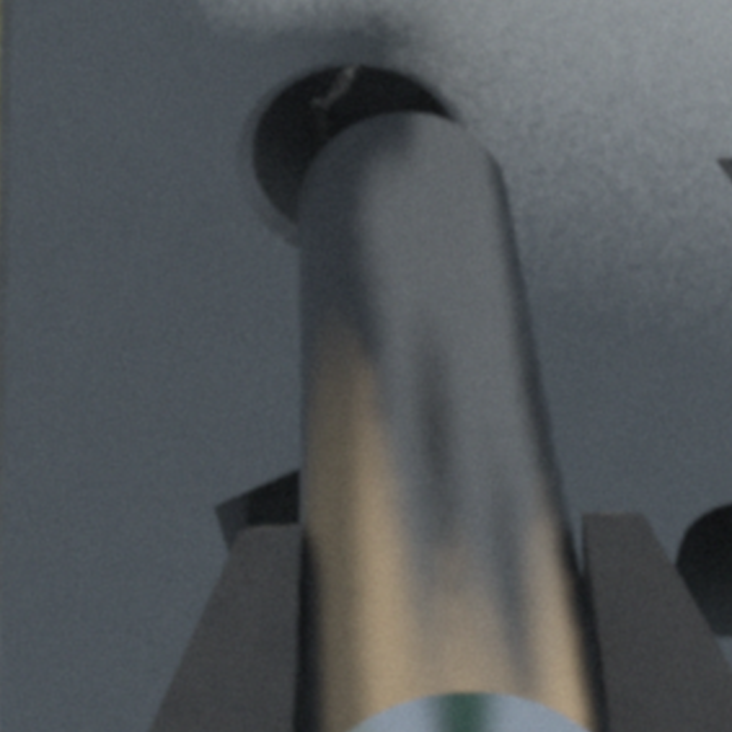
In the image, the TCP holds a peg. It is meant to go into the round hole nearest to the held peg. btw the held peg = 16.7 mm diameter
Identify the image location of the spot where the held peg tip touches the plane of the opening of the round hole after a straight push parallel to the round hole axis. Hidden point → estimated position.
(401, 153)
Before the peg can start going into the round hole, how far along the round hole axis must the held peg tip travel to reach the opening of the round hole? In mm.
6.7 mm
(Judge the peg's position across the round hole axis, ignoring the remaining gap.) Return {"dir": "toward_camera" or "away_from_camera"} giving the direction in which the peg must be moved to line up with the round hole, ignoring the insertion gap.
{"dir": "away_from_camera"}
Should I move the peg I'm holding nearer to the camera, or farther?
I should move it farther.
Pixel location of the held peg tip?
(402, 197)
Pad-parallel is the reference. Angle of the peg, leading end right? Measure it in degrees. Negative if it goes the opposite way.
-2
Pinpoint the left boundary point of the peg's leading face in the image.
(324, 199)
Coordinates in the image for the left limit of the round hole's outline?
(251, 164)
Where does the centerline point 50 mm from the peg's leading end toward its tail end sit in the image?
(438, 564)
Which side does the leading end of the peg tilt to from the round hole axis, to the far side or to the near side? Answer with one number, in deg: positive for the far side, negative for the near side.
7
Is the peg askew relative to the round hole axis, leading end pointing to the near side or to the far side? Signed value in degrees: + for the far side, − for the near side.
7
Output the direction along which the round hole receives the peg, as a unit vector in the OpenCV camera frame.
[-0.01, -0.58, 0.82]
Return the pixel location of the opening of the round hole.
(355, 163)
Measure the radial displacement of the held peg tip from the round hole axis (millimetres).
3.9 mm
